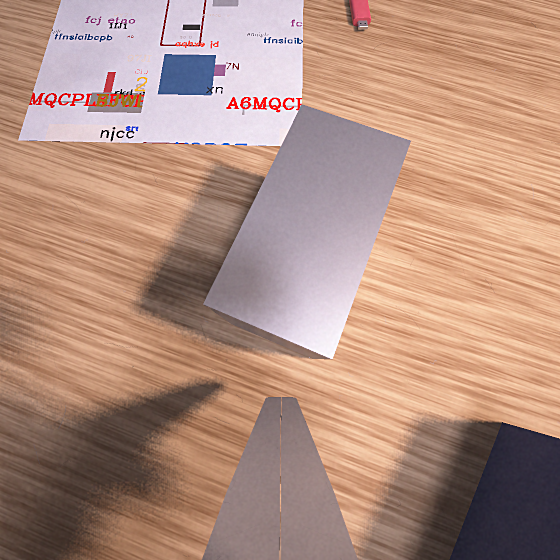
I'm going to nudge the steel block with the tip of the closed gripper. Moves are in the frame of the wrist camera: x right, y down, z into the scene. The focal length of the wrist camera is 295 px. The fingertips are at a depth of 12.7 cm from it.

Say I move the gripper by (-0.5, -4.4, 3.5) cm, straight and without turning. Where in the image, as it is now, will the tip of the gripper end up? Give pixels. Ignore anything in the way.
(272, 295)

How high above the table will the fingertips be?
2.5 cm

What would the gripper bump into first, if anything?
The steel block
